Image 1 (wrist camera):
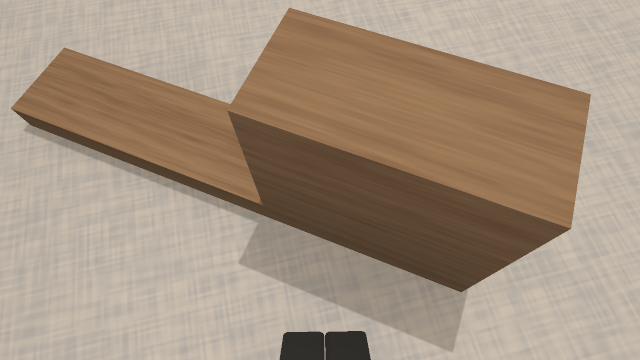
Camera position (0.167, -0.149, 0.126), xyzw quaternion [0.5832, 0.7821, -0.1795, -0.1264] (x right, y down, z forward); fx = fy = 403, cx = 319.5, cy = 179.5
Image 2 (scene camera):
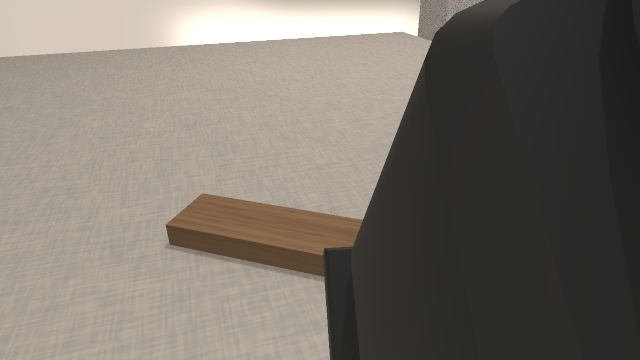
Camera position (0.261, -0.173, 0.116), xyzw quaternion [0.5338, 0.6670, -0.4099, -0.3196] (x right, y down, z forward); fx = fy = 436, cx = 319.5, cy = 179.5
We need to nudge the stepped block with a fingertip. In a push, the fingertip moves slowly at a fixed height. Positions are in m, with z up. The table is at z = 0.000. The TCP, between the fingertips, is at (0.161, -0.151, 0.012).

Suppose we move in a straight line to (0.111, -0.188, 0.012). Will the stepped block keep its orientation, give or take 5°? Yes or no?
No

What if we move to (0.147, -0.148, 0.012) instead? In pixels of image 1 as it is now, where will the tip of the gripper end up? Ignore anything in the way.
(349, 297)

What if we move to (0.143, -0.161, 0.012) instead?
(307, 268)

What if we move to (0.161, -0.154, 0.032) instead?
(312, 336)

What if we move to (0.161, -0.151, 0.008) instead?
(324, 346)
